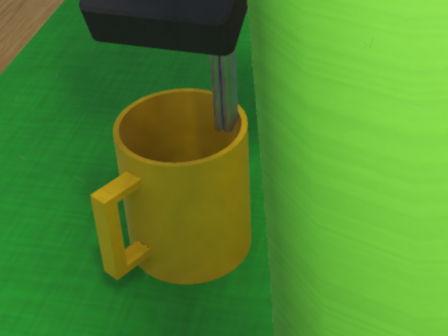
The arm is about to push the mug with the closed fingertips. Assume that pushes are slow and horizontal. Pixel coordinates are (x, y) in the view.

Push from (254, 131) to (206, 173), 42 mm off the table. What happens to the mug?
It slides along with almost no turn.
